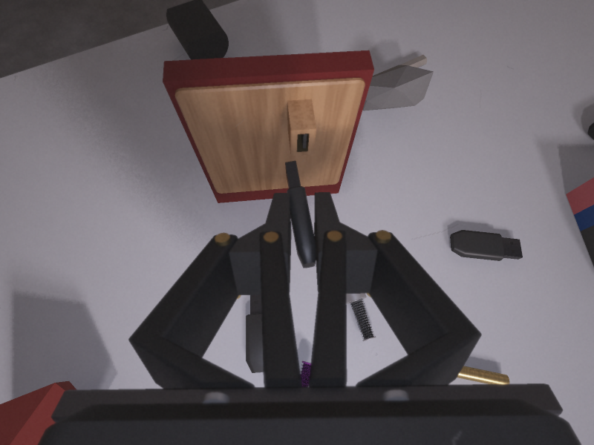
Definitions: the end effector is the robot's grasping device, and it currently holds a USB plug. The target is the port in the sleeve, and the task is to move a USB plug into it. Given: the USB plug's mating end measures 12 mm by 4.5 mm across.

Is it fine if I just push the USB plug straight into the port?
Not yet. Tilt the USB plug's tail end 4 deg left and 6 deg to the near side, pivoting on its tip. Roll it 2 deg clockwise, as seen from its tail end. Shift the USB plug 6 mm right and 5 mm to the near side. Then slide it straight in.
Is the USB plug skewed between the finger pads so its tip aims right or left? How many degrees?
left, 9 deg
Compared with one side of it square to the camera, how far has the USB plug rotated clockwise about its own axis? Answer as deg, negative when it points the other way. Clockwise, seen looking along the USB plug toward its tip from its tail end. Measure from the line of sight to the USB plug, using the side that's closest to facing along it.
3
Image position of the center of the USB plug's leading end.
(290, 167)
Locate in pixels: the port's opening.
(302, 143)
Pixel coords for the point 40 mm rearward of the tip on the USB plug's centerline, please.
(308, 261)
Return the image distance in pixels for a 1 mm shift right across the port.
2.4
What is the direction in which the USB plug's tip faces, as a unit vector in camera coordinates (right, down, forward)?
[-0.18, -0.94, 0.29]
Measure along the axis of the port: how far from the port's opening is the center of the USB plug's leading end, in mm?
8 mm
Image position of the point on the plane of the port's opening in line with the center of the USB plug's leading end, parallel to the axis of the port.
(289, 152)
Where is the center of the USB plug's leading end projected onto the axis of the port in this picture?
(304, 159)
